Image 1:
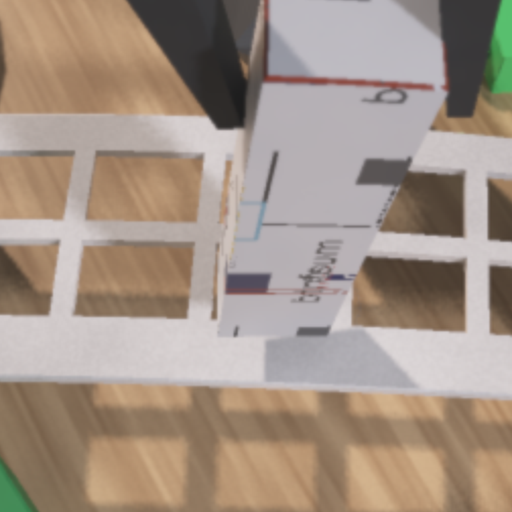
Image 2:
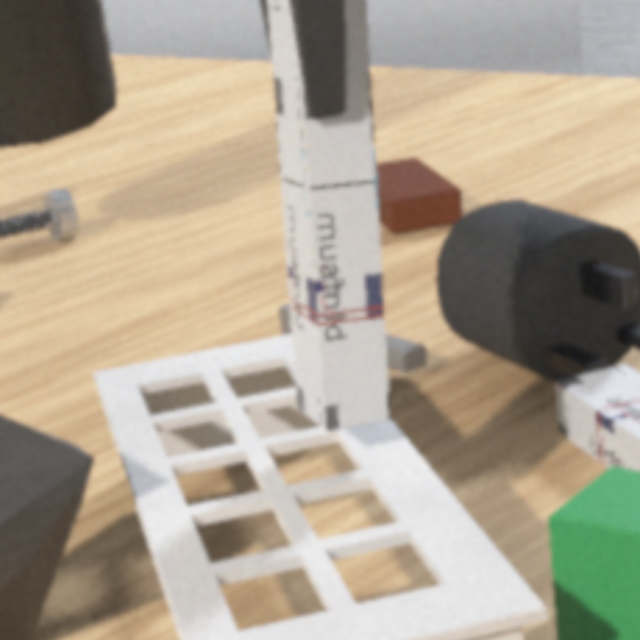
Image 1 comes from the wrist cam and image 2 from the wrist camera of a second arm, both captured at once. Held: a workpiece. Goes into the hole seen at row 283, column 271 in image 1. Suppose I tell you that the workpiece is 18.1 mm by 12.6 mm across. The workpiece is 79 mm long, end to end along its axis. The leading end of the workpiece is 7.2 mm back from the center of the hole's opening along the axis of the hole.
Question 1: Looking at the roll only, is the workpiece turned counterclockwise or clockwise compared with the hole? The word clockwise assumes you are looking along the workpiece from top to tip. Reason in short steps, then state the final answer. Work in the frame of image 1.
Across its tip, its midline runs from (219,301) to (322,301)
Matched to the hole, that would run from (219,297) to (322,305)
So it's rolled about 5° counterclockwise
Answer: counterclockwise
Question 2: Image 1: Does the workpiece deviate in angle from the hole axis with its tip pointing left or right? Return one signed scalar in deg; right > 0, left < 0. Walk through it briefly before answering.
Tip at (271,301)
50 mm back along its center line: (313,162)
If it were straight, that would be at (280,134)
The difference has a component of 34.6 px right
At about 8.14 px/mm, that's 34.6 / 8.14 = 4.3 mm
Its top leans asin(4.3 / 50) = 5° that way, so its tip points left
Answer: -5
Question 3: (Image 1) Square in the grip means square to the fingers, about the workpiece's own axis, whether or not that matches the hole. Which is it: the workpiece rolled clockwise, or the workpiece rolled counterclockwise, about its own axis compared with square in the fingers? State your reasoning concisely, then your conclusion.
Across its tip, its midline runs from (219,301) to (322,301)
Square in the fingers, that would run from (219,298) to (322,304)
So it's rolled about 3° counterclockwise
Answer: counterclockwise
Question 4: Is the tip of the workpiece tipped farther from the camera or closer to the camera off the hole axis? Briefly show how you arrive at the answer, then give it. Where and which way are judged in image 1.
Tip at (271,301)
50 mm back along its center line: (313,162)
If it were straight, that would be at (280,134)
The difference has a component of 25.3 px closer to the camera
At about 6.73 px/mm, that's 25.3 / 6.73 = 3.8 mm
Its top leans asin(3.8 / 50) = 4° that way, so its tip points farther from the camera
Answer: farther
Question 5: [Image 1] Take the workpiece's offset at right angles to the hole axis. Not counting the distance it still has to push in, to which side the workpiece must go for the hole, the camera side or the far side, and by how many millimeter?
To the far side, 6.8 mm.
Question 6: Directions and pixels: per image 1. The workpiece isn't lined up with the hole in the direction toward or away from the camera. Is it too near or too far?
Too near
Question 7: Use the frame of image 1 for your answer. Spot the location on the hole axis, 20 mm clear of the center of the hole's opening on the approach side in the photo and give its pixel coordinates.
(274,228)
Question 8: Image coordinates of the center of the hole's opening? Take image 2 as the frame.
(313,457)
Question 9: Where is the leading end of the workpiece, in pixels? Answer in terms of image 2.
(342,415)
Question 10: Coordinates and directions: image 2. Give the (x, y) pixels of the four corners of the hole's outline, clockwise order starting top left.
(264,446), (337,431), (364,469), (287,485)
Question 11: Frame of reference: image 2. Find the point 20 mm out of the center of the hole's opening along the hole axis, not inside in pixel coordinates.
(300,359)
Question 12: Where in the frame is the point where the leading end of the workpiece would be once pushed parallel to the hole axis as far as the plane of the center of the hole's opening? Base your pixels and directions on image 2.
(347,449)
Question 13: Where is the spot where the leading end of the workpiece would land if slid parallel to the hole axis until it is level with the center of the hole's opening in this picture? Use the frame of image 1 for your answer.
(270,318)
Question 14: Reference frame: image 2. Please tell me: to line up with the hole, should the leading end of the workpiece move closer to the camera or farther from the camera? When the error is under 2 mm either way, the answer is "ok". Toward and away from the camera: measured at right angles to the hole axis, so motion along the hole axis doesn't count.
ok
